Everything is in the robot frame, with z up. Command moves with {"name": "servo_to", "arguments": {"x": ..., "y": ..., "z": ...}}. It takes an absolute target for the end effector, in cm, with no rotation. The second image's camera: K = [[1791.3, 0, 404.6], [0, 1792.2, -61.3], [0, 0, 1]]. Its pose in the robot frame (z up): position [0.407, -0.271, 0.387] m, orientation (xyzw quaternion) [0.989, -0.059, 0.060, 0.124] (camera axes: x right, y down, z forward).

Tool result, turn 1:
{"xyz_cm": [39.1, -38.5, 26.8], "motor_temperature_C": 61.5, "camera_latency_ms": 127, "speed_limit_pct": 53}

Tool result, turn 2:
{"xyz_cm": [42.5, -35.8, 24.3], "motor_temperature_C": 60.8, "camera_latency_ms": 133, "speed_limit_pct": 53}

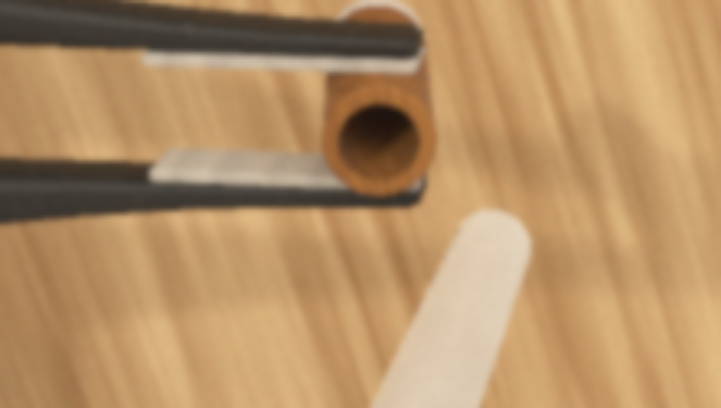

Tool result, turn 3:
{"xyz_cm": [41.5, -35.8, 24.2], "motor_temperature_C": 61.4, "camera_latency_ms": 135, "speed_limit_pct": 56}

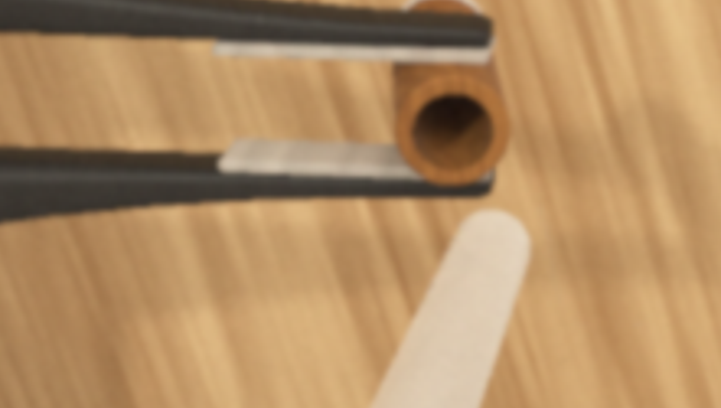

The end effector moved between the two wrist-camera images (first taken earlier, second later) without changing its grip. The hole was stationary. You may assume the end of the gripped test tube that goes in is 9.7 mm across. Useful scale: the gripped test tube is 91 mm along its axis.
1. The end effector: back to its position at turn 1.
{"name": "servo_to", "arguments": {"x": 39.1, "y": -38.5, "z": 26.8}}
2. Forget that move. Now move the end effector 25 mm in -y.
{"name": "servo_to", "arguments": {"x": 41.5, "y": -38.3, "z": 24.2}}
